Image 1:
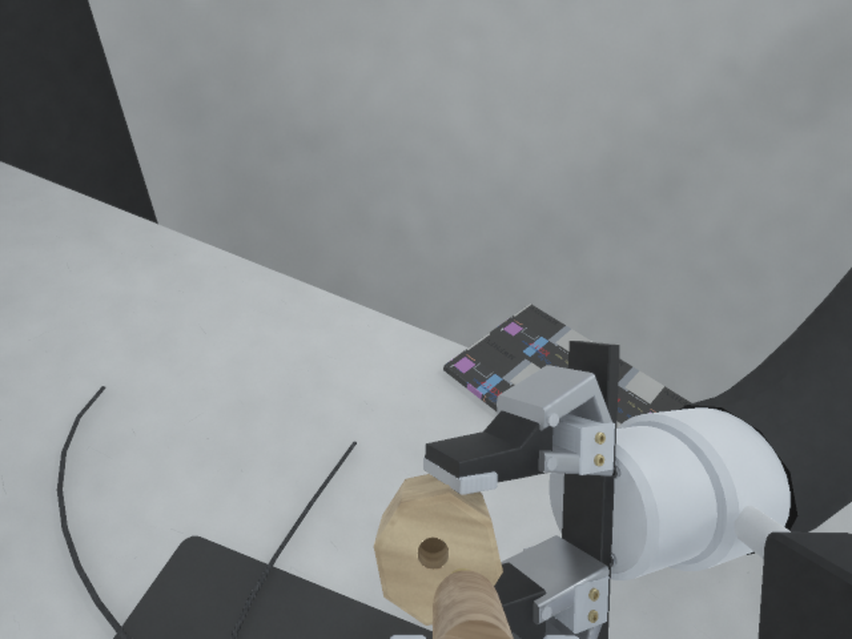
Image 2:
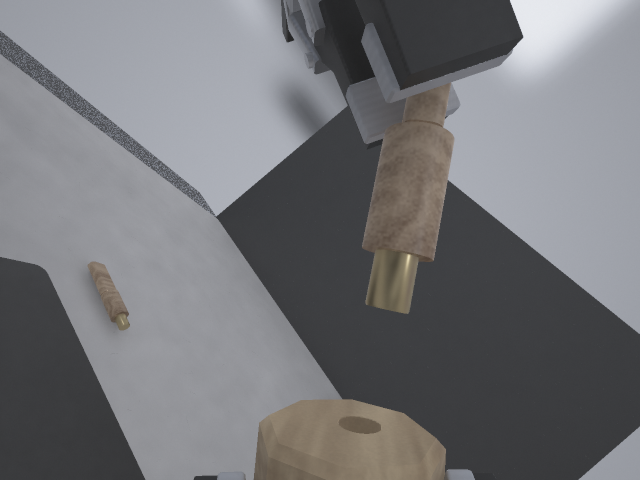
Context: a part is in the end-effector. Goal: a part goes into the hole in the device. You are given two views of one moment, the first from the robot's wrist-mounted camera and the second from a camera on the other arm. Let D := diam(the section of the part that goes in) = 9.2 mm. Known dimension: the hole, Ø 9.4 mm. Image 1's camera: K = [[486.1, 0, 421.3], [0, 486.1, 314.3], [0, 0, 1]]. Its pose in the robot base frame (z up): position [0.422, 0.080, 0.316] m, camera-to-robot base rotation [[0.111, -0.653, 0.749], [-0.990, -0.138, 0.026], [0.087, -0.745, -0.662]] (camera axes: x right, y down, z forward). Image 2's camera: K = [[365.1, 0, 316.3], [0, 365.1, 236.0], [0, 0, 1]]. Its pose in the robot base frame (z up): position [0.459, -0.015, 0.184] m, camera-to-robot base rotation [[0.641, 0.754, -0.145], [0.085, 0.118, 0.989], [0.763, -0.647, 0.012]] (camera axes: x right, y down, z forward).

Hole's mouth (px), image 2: (359, 424)
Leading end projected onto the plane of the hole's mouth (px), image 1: (457, 544)
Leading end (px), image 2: (386, 309)
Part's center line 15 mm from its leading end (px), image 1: (467, 612)
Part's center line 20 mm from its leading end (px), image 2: (403, 216)
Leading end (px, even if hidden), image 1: (463, 587)
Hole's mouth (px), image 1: (433, 553)
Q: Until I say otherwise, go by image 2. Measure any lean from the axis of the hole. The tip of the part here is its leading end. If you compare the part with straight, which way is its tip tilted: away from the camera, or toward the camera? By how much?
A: Toward the camera, 1.8 degrees
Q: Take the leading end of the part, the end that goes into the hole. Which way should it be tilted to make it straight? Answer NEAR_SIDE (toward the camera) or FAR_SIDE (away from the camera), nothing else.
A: FAR_SIDE
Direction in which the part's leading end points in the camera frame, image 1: [0.02, 0.19, 0.98]
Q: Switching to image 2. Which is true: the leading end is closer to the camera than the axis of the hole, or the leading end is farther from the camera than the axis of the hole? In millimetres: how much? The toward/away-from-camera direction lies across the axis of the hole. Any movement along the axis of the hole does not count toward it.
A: 6.5 mm closer
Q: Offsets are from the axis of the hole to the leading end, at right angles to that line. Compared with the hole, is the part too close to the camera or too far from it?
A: Too close
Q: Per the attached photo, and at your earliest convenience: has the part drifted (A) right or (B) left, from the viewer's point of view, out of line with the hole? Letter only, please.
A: A
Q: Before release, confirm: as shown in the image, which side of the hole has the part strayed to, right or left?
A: Right
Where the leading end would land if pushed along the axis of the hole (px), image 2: (378, 439)
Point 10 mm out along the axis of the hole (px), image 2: (362, 377)
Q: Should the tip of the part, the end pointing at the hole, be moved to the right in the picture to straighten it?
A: Yes
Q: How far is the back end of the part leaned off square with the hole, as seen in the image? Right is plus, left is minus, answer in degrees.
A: 7.0°
